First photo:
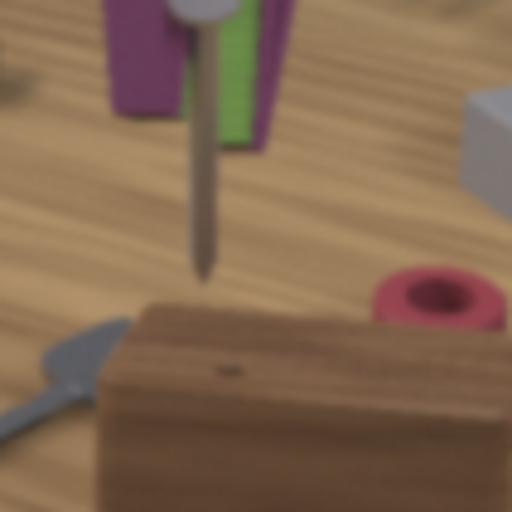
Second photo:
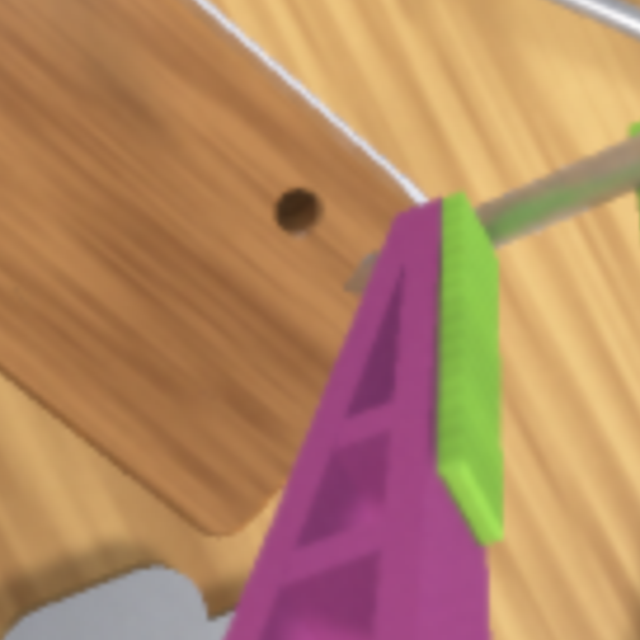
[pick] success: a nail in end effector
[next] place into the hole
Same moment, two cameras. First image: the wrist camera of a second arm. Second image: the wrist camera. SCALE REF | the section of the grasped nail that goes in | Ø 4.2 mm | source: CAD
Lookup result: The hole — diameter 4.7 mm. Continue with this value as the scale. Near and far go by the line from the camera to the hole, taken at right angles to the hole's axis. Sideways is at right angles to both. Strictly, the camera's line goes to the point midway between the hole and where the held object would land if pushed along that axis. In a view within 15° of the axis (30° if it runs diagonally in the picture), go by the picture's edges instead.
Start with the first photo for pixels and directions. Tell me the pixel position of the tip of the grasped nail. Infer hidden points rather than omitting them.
(203, 284)
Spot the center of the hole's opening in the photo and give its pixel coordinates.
(231, 369)
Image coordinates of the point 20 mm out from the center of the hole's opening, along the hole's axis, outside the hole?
(238, 240)
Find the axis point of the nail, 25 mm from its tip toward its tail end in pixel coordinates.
(203, 169)
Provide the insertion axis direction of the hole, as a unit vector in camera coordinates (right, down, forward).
[-0.07, 0.96, 0.27]
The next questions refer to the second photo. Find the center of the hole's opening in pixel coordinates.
(297, 212)
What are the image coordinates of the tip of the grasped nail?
(345, 288)
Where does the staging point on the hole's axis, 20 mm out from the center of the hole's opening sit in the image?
(332, 269)
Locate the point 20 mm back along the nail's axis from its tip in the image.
(452, 242)
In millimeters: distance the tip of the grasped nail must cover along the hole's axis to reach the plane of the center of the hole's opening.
12 mm
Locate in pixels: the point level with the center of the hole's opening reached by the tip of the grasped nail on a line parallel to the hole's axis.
(323, 252)
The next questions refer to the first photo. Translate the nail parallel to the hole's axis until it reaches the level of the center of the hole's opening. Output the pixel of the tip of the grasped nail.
(199, 363)
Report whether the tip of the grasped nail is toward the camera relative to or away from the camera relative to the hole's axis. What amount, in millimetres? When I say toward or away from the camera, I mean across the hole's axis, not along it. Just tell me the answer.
2 mm away
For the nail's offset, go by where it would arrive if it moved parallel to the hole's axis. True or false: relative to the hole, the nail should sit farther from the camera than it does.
False
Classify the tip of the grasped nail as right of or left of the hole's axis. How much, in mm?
5 mm left
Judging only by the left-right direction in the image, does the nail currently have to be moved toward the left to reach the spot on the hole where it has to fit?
No
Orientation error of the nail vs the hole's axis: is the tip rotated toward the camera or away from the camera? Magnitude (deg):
34° away
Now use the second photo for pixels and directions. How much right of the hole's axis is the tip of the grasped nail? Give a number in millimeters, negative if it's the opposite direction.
0
